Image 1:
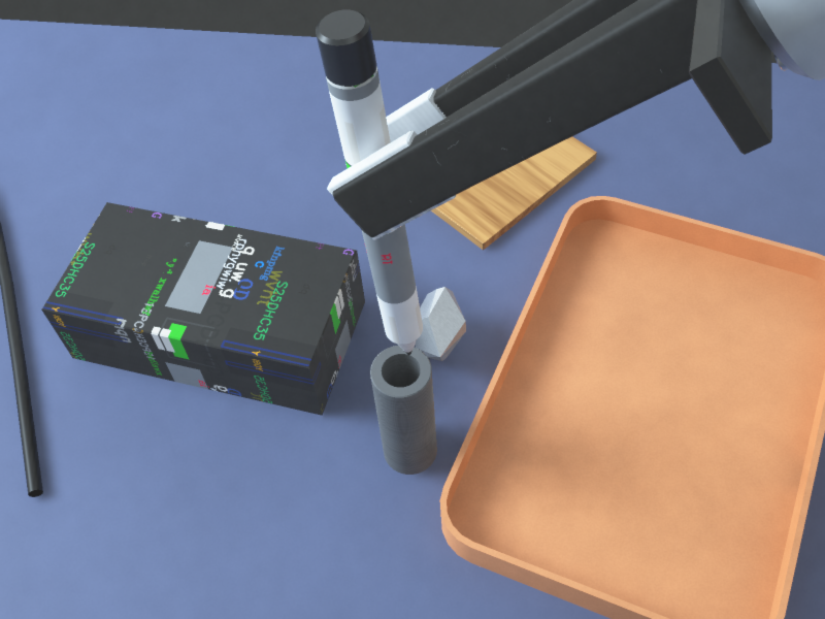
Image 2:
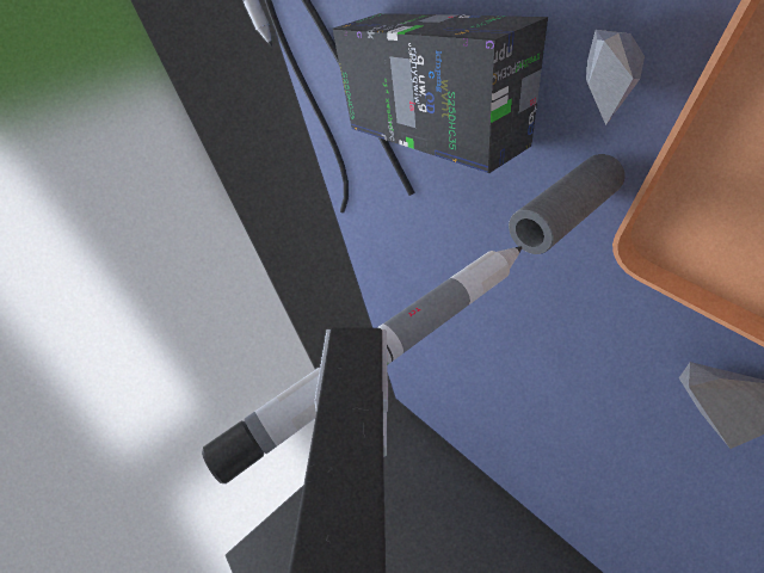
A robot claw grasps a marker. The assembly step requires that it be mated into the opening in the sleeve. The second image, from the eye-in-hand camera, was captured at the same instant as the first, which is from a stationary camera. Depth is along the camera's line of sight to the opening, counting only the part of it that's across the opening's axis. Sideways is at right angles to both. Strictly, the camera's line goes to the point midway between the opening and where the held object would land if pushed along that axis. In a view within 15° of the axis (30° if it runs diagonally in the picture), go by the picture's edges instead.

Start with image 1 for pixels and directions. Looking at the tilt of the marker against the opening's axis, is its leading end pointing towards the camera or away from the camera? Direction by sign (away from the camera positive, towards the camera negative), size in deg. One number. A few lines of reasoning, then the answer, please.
If it were straight, the marker would be seen about 33° from end-on
It's seen about 34° from end-on
Its rear end leans 34 - 33 = 1° away from the camera, so its leading end points towards the camera
Answer: -1

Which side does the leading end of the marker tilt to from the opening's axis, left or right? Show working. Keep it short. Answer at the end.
Leading end at (409, 353)
50 mm back along its center line: (391, 267)
If it were straight, that would be at (400, 269)
The difference has a component of 8.7 px left
At about 3.12 px/mm, that's 8.7 / 3.12 = 2.8 mm
Its rear end leans asin(2.8 / 50) = 3° that way, so its leading end points right
Answer: right
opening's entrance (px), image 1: (400, 370)
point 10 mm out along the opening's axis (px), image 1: (399, 356)
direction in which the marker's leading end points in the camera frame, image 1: [0.11, 0.59, 0.80]
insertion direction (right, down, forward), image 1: [0.05, 0.58, 0.82]
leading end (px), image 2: (521, 247)
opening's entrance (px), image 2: (529, 232)
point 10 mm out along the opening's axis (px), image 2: (516, 243)
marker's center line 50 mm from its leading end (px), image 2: (439, 305)
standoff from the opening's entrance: 12.0 mm
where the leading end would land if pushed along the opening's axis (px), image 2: (536, 234)
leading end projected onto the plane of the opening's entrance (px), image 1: (411, 370)

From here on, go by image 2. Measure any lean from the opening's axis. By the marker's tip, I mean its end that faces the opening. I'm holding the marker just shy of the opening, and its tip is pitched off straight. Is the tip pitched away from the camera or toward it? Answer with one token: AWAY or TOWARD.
TOWARD

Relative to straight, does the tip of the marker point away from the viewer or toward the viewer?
toward
